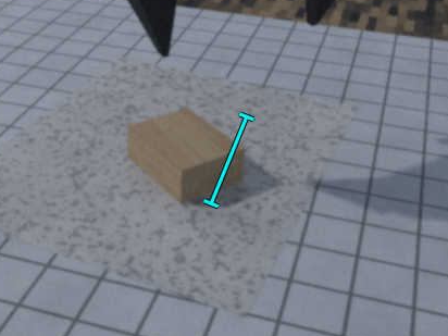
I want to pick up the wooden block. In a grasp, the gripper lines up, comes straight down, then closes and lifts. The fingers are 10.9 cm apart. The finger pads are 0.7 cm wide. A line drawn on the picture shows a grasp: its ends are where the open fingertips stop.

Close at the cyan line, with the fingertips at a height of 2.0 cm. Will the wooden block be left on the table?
Yes.
